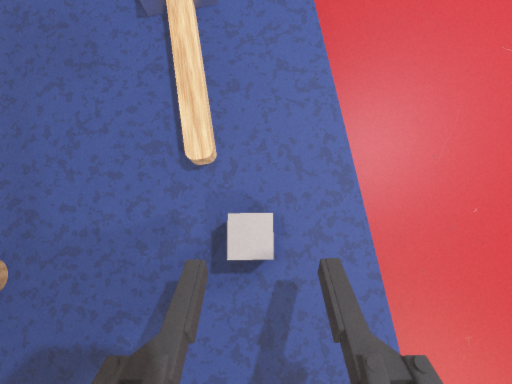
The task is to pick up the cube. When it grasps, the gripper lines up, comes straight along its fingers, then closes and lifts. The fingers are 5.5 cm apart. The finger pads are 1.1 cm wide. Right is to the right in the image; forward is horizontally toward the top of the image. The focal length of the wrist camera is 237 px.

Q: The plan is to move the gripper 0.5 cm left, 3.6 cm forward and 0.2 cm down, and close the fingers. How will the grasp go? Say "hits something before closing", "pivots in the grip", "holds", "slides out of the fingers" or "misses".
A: misses

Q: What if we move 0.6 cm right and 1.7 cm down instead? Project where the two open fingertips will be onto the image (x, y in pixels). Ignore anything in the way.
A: (223, 262) and (321, 261)

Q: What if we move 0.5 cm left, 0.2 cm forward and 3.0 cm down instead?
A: (209, 256) and (298, 255)

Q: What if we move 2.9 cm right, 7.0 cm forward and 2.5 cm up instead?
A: (264, 108) and (391, 105)

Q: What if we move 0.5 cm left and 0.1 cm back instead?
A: (196, 268) and (307, 267)
